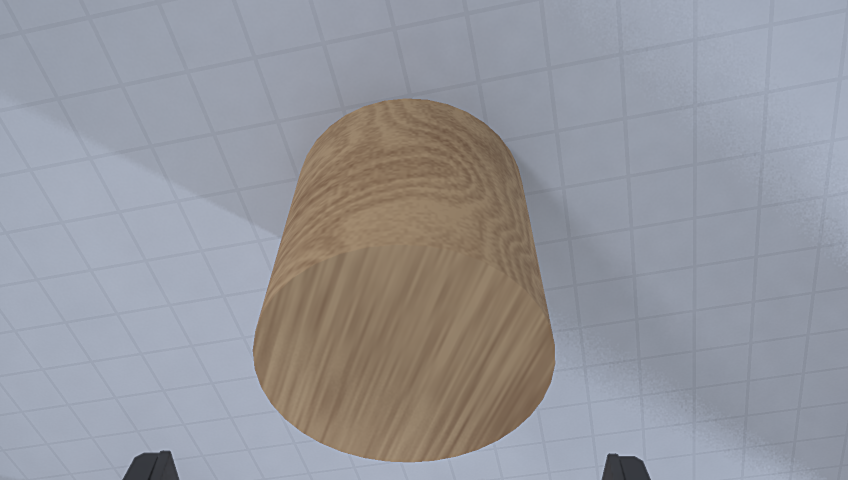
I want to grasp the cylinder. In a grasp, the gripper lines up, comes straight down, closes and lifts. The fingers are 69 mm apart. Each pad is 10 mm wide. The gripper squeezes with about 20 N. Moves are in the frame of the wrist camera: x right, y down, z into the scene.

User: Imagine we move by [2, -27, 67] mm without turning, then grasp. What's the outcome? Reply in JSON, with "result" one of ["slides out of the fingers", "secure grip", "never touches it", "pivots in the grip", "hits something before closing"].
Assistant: {"result": "secure grip"}
